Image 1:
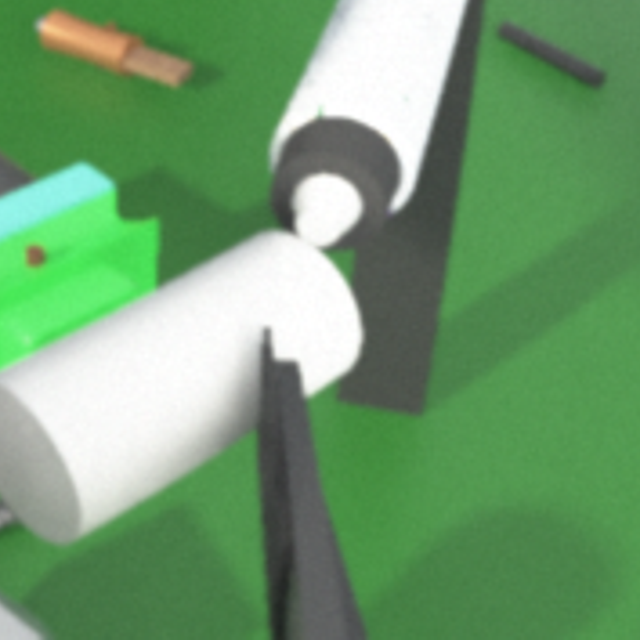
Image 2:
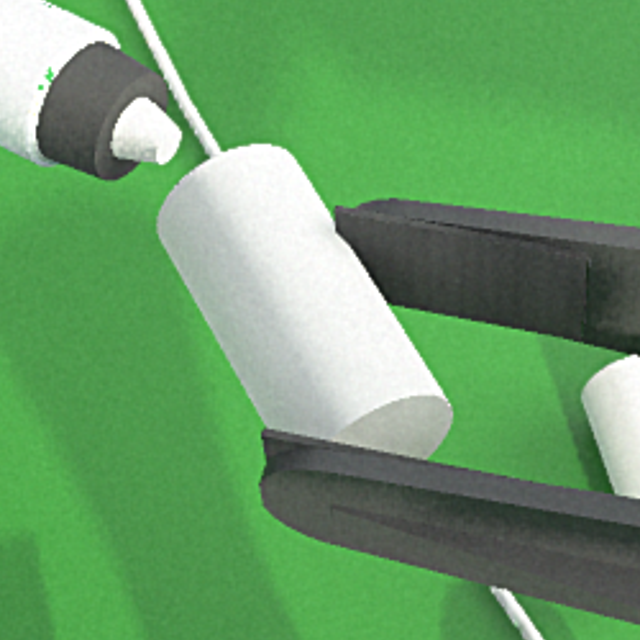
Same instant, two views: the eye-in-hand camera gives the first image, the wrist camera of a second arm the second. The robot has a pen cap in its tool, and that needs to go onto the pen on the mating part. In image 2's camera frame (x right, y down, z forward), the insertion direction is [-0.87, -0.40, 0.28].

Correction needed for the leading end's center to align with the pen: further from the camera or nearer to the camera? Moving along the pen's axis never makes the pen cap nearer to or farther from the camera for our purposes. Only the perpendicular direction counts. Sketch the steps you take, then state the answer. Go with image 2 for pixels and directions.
Image 2: leading end at (227, 199), pen at (168, 145)
Image 1: leading end at (299, 304), pen at (317, 228)
Let g be the gap along the axis, d the offset away from image 2's camera, and s the offset downward in image 2
s ≈ 2.5 mm
In image 2 it looks 8.9 mm out along the axis: 0.9 g + 0.43 d = 8.9
In image 1 it looks 1.2 mm across the axis (right is positive): 0.67 d - 0.74 s = 1.2
Solving: g = 7.7 mm, d = 4.6 mm
Answer: nearer
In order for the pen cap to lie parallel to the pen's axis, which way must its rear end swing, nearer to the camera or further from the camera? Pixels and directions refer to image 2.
further
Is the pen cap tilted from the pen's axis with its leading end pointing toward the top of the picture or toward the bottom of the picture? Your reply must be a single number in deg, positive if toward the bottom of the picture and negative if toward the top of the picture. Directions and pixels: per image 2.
-26
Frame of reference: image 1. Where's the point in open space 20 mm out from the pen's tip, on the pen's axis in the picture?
(273, 337)
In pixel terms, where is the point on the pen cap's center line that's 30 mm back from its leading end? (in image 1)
(87, 427)
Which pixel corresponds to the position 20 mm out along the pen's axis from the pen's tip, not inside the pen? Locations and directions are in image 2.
(312, 217)
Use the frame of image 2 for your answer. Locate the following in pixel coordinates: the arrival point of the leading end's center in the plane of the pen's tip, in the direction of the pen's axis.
(174, 172)
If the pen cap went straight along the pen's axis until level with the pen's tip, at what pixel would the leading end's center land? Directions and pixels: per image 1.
(314, 265)
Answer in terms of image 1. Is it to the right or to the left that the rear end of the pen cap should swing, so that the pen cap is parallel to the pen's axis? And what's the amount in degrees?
right, 29°
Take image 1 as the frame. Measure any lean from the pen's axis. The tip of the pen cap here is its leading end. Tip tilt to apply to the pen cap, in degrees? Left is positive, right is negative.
+29°
